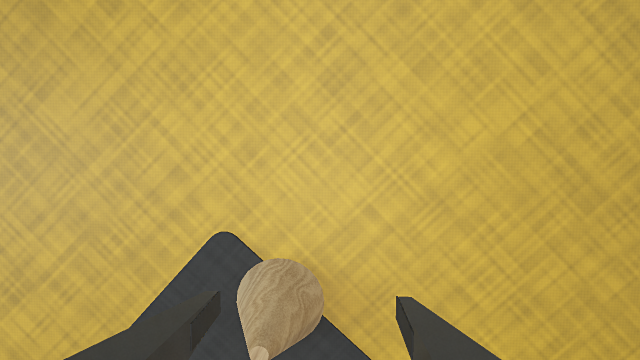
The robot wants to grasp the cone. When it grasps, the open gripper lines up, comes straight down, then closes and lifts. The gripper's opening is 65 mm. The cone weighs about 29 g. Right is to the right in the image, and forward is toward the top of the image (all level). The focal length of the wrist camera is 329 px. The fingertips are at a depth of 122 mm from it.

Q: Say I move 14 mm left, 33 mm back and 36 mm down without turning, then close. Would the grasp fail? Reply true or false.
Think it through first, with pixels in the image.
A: Open fingertips: (219, 333) and (351, 338)
Their height above the table: 39 mm
Way in: clear.
The fingers overlap it by 16 mm from their tips.
Width at the pads: 20 mm
Once gripped, the pads press on it about 20° from head-on.
Weight: about 29 g
Center of mass: (275, 314), 1 mm horizontally from the middle of where it's gripped
The pads can hold that.
Answer: false

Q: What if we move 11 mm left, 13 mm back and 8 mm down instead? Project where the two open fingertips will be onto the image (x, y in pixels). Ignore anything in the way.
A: (201, 323) and (363, 328)

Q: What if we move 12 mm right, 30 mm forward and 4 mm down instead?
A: (253, 221) and (427, 224)

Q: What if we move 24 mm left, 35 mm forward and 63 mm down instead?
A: (216, 190) and (332, 192)

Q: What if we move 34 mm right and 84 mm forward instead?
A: (311, 73) and (500, 72)

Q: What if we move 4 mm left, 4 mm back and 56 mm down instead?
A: (249, 264) and (368, 267)

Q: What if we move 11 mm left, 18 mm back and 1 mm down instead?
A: (194, 344) and (364, 350)

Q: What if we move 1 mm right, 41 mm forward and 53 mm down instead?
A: (257, 181) and (381, 183)

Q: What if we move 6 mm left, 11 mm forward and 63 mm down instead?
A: (248, 233) and (363, 235)
